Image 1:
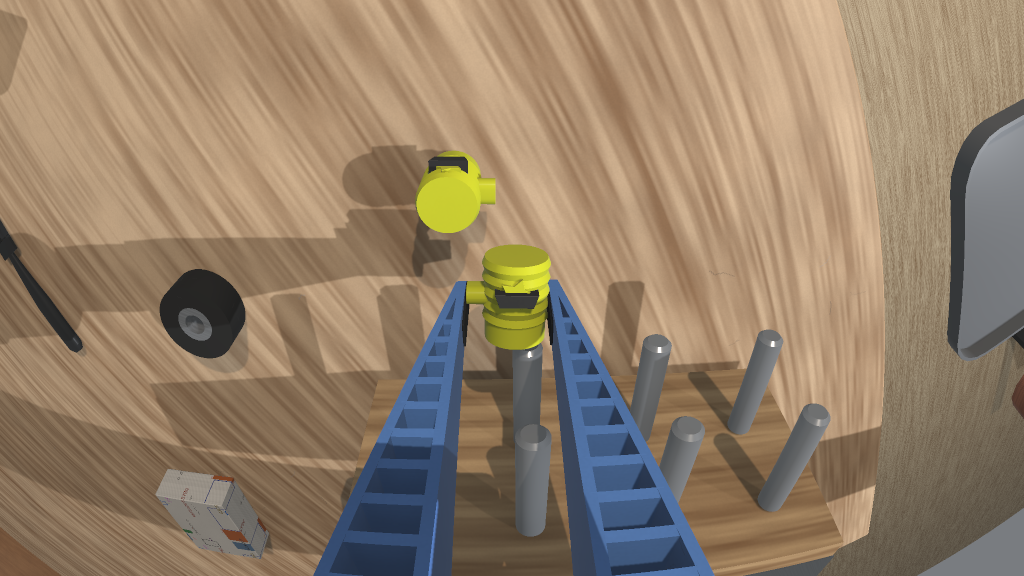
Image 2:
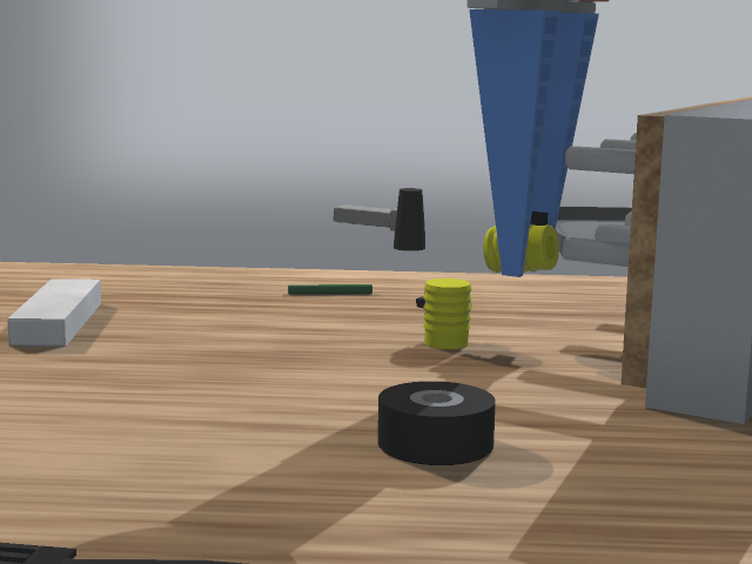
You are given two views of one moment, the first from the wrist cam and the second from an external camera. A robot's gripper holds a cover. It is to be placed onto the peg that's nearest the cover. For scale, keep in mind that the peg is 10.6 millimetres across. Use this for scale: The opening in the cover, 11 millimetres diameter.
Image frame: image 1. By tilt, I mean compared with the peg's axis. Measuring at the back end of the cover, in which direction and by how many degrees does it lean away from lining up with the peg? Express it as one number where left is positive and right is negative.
-1.5°

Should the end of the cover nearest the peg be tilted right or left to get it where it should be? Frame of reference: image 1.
right

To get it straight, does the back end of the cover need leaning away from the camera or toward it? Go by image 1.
Toward the camera

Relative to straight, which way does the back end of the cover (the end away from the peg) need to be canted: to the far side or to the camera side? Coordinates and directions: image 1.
Camera side

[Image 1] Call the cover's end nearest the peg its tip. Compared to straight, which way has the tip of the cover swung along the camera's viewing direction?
Toward the camera

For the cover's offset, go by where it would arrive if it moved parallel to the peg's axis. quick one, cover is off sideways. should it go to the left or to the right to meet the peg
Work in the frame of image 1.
to the right
